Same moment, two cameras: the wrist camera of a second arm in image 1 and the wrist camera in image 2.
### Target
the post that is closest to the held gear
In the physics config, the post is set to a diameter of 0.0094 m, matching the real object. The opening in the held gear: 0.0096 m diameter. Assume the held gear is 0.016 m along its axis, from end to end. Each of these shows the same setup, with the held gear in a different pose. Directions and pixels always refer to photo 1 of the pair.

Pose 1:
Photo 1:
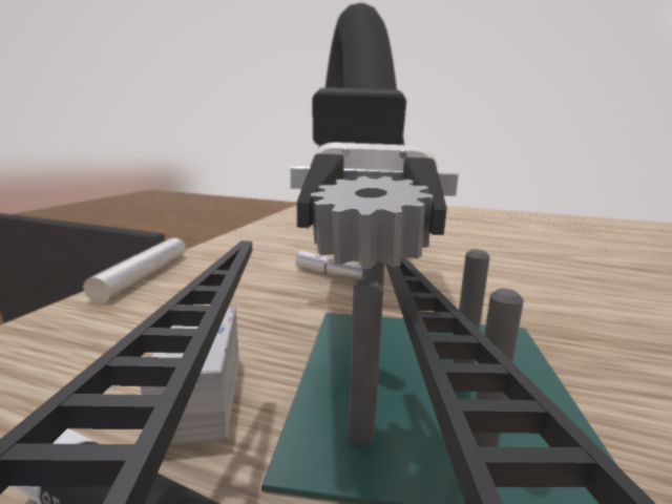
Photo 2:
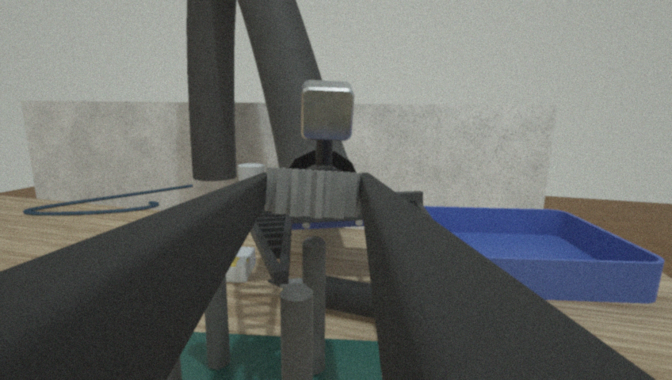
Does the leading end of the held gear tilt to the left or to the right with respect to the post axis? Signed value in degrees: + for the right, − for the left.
3
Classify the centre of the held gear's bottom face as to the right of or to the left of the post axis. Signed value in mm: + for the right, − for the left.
0.2
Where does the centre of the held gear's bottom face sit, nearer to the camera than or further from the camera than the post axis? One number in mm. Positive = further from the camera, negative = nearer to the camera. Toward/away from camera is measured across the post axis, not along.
4.4
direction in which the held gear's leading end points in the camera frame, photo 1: [0.04, 0.90, 0.44]

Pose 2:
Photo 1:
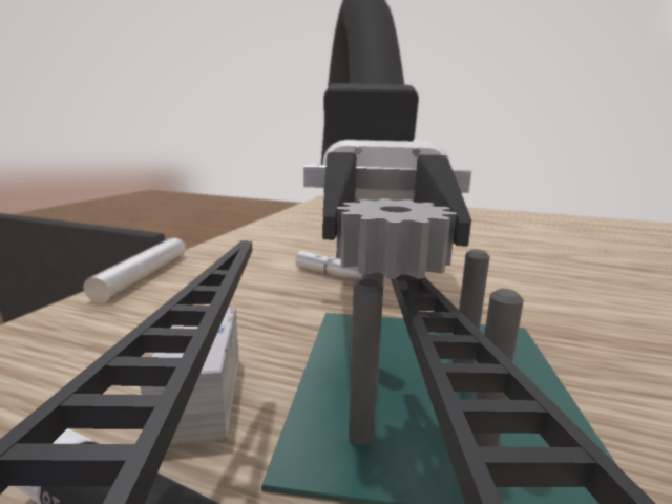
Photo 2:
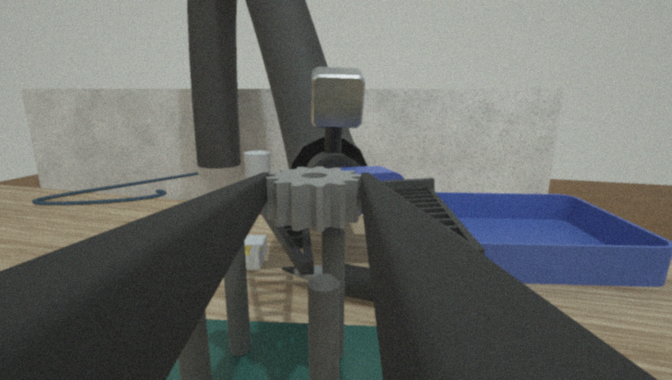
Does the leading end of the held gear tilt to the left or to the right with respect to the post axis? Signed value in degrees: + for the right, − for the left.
0
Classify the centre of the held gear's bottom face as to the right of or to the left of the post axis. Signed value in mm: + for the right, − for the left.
7.0
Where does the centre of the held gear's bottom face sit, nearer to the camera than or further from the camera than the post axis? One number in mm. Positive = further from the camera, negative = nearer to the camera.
4.6
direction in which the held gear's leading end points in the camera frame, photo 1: [-0.02, 0.96, 0.29]

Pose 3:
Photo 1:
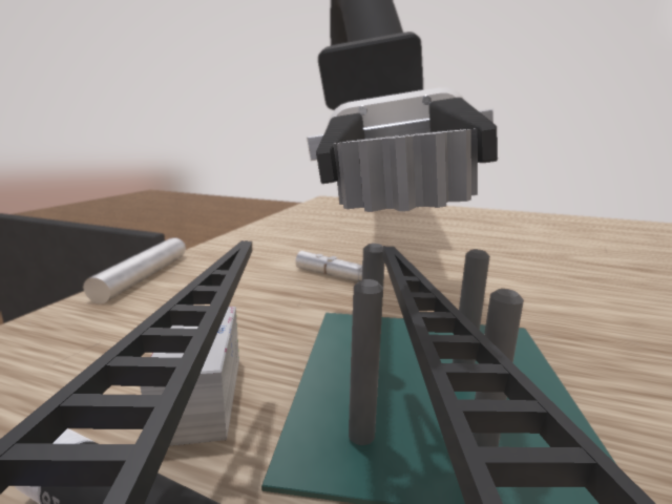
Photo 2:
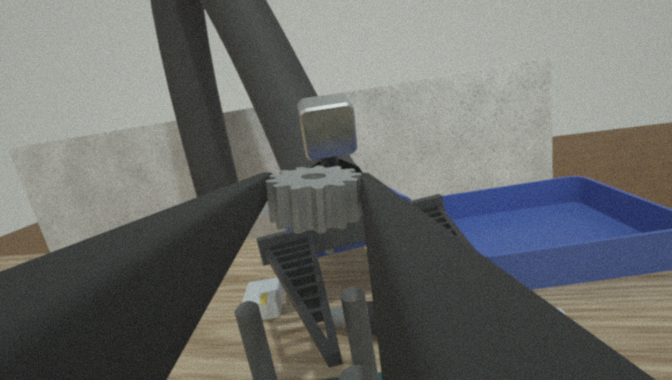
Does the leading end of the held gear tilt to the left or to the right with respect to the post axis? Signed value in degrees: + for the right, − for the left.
7
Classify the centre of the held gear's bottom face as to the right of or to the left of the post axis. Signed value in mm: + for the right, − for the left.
9.2
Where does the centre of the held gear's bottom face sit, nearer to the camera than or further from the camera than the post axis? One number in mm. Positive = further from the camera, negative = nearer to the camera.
-9.6
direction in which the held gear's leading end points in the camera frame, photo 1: [0.10, 0.96, 0.27]

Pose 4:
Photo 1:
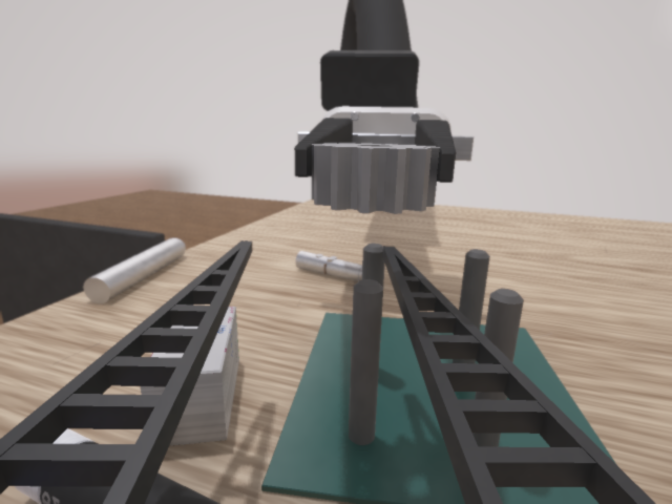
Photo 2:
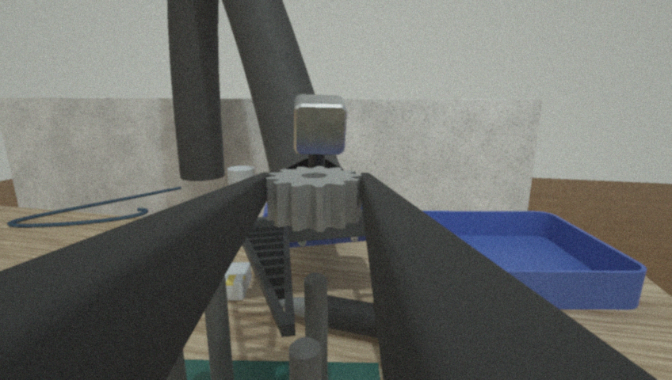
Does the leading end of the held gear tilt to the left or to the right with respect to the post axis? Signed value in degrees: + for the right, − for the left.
0
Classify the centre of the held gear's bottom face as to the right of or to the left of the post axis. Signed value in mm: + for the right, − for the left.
0.0
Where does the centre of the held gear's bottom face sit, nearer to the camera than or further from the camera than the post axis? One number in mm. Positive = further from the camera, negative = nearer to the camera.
0.0
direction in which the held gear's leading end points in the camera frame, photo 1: [-0.02, 0.96, 0.29]
